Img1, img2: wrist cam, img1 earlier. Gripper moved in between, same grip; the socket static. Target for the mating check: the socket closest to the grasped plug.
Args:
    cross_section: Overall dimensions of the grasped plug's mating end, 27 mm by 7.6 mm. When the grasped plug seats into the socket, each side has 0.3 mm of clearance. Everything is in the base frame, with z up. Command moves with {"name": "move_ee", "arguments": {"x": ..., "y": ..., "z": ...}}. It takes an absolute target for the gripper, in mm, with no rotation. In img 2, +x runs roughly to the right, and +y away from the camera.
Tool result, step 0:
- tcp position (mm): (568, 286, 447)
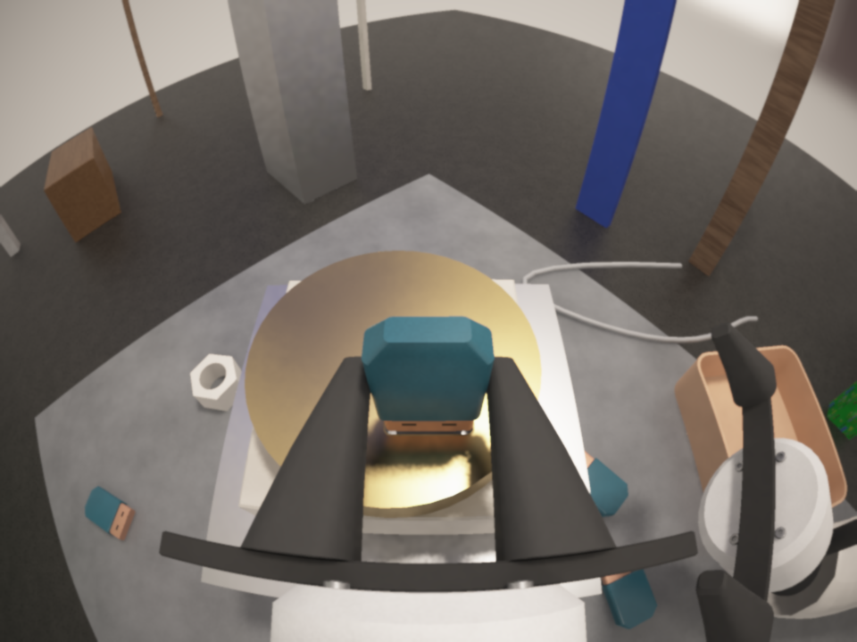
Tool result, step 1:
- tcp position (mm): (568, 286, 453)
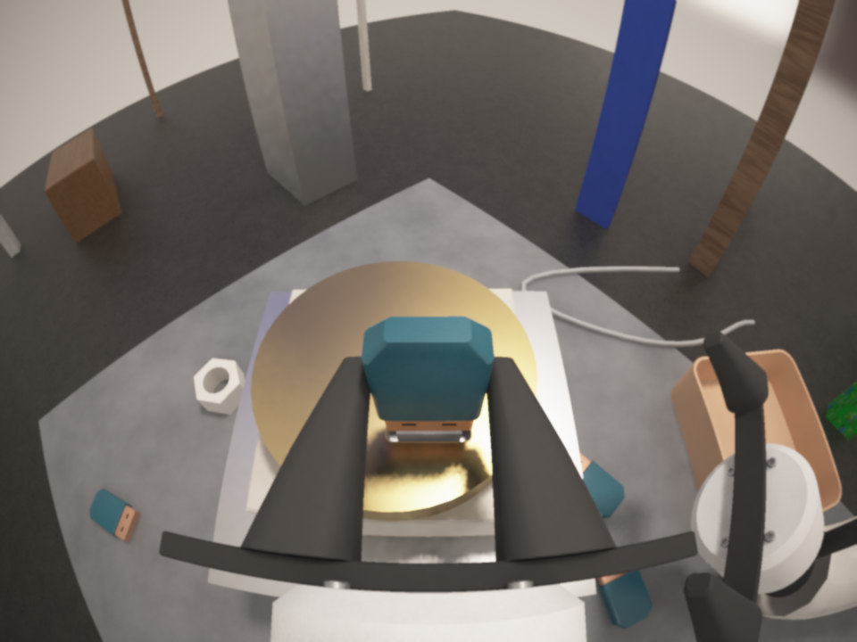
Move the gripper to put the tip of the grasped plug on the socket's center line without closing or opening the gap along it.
{"name": "move_ee", "arguments": {"x": 568, "y": 286, "z": 453}}
